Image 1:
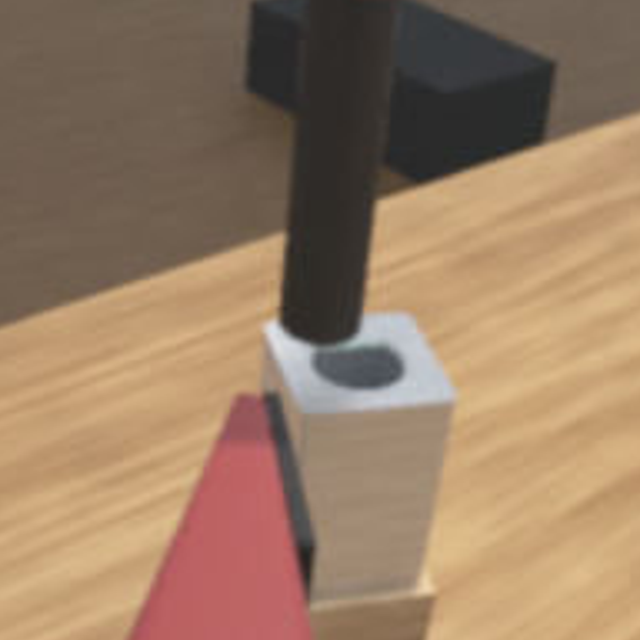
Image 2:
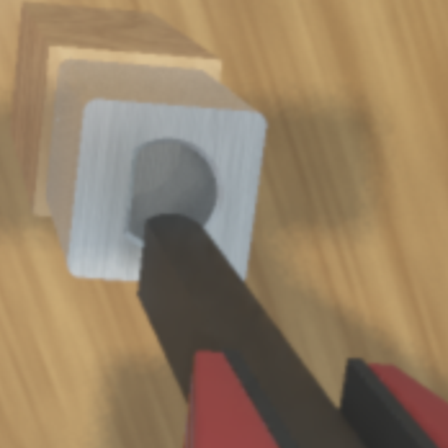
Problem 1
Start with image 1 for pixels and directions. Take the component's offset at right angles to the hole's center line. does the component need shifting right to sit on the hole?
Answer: yes
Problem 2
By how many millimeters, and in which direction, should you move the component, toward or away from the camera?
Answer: 2.5 mm away from the camera
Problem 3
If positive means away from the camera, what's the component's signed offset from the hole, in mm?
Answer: -2.5 mm
